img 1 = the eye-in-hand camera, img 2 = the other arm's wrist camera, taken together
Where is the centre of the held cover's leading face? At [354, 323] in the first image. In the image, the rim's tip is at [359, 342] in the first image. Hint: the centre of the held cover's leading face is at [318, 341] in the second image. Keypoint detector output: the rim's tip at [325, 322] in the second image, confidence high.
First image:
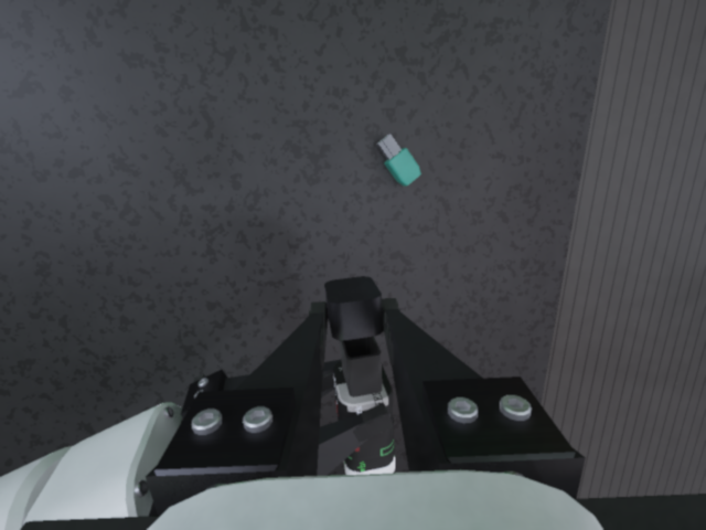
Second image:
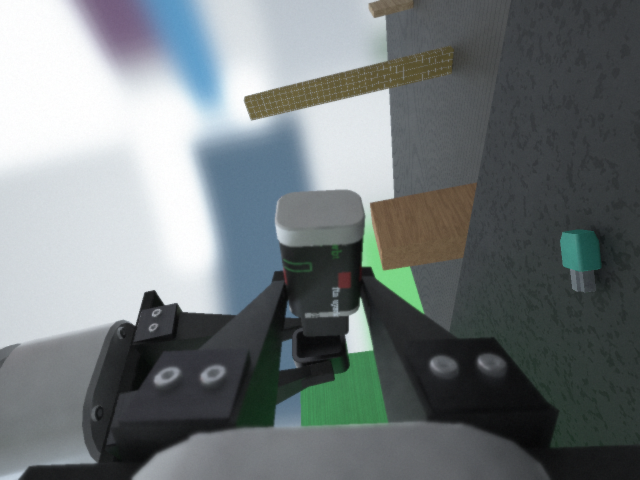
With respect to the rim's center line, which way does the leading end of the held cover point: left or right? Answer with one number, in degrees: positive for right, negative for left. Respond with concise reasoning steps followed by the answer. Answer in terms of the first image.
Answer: Leading end at [354, 323]
10 mm back along its center line: [352, 297]
If it were straight, that would be at [352, 298]
The difference has a component of 0.7 px left
At about 2.91 px/mm, that's 0.7 / 2.91 = 0.2 mm
Its tail end leans asin(0.2 / 10) = 1° that way, so its leading end points right
Answer: 1

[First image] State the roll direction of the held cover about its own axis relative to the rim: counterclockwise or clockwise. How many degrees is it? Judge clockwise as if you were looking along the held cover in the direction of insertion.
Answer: clockwise, 3 degrees

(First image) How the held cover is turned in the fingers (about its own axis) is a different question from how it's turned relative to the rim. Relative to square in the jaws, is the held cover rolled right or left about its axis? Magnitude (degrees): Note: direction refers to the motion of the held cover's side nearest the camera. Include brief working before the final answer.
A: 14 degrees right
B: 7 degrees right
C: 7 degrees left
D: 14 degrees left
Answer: Across its leading end, its midline runs from [329, 326] to [379, 319]
Square in the fingers, that would run from [329, 325] to [379, 321]
So it's rolled about 7° right
Answer: B

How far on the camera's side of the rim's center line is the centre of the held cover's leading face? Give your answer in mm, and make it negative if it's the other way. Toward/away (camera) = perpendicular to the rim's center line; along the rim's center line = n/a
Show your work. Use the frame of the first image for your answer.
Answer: The first image: leading end at [354, 323], rim at [359, 342]
The second image: leading end at [318, 341], rim at [325, 322]
Let g be the gap along the axis, d the offset away from the first image's camera, and s the offset to the right in the first image
s ≈ -1.2 mm
In the first image it looks 6.6 mm out along the axis: 0.82 g + 0.58 d = 6.6
In the second image it looks -3.5 mm across the axis (right is positive): 0.99 d - 0.17 s = -3.5
Solving: g = 10.7 mm, d = -3.7 mm
Answer: 3.7

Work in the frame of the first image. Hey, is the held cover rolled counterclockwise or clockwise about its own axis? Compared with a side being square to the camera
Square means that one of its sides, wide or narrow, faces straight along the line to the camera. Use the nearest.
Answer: counterclockwise

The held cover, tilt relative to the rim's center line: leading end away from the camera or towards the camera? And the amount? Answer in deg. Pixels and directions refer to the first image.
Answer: towards, 7 degrees

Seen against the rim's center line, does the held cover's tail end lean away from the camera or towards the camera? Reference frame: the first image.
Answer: away

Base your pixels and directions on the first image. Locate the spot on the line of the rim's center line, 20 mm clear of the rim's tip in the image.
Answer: [356, 295]

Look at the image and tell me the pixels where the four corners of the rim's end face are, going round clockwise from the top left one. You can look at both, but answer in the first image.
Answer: [338, 331], [369, 326], [382, 354], [347, 360]

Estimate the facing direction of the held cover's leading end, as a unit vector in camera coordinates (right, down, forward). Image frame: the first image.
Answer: [0.10, 0.95, 0.28]

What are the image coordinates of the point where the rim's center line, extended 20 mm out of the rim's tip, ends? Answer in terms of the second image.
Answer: [326, 349]

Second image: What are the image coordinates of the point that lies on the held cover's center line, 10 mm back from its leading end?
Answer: [322, 354]

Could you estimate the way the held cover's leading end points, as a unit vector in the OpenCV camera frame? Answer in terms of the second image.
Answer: [-0.18, -0.76, -0.62]

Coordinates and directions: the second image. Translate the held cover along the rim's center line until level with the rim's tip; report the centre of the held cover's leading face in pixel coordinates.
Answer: [317, 326]

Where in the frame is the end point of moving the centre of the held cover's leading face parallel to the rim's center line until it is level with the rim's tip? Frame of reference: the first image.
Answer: [356, 348]
